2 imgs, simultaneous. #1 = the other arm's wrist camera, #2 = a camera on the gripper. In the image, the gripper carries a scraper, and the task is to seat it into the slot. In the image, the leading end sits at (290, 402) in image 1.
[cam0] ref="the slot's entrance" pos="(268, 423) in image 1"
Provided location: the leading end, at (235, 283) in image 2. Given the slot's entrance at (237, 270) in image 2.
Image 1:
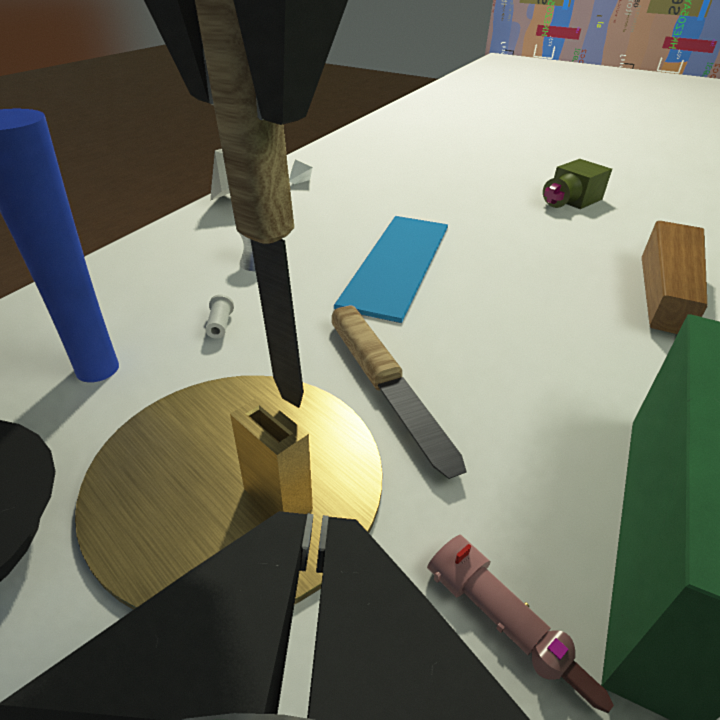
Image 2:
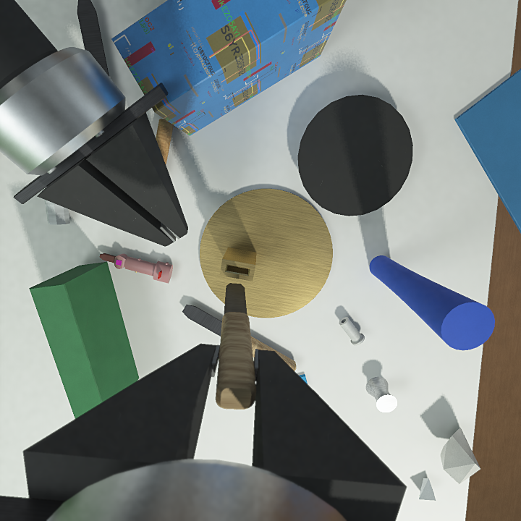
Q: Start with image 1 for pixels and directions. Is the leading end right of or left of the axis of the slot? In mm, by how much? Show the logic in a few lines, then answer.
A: Leading end at (290, 402), slot at (268, 423)
Gap along the axis ≈ 2.7 mm
Pushed straight in, it lands at (291, 408)
Its miss has a component of 24.2 px right
Scale that way ≈ 2.93 px/mm
Offset = 24.2 / 2.93 = 8.3 mm
Answer: Right, 8.3 mm

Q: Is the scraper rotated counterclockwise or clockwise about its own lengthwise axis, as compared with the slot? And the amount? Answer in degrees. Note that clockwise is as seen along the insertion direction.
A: Counterclockwise, 4°

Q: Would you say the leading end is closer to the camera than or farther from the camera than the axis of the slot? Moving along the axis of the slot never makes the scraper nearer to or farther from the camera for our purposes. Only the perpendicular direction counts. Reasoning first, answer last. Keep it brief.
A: Image 1: leading end at (290, 402), slot at (268, 423)
Image 2: leading end at (235, 283), slot at (237, 270)
Let g be the gap along the axis, d the offset away from image 1's camera, and s the offset to the right in image 1
s ≈ 8.3 mm
In image 1 it looks 6.0 mm out along the axis: 0.7 g + 0.72 d - 0.02 s = 6.0
In image 2 it looks 1.0 mm across the axis (right is positive): 0.86 d - 0.5 s = 1.0
Solving: g = 2.6 mm, d = 6.0 mm
Answer: Farther

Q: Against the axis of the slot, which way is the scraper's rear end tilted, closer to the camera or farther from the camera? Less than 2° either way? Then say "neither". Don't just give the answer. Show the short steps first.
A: If it were straight, the scraper would be seen about 46° from end-on
It's seen about 50° from end-on
Its rear end leans 50 - 46 = 4° farther from the camera, so its leading end points closer to the camera
Answer: Farther

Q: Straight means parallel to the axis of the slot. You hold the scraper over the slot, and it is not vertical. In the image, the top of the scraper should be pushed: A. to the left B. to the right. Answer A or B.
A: B

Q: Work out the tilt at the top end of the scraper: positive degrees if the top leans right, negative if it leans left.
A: -3°

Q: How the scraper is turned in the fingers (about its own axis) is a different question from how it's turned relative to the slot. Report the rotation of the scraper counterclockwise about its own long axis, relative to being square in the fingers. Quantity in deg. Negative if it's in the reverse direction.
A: 0

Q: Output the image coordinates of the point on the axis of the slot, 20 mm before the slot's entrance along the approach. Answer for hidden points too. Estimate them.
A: (263, 379)

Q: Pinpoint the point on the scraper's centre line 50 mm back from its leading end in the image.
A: (272, 272)

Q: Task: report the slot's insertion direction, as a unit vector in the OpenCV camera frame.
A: [-0.02, 0.77, 0.64]

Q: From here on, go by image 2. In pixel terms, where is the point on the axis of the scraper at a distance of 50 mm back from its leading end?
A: (235, 312)

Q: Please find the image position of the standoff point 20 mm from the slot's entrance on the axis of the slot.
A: (235, 278)

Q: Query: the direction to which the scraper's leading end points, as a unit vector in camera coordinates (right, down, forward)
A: [-0.08, -0.27, 0.96]

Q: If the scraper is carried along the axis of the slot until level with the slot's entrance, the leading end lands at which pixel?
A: (235, 282)
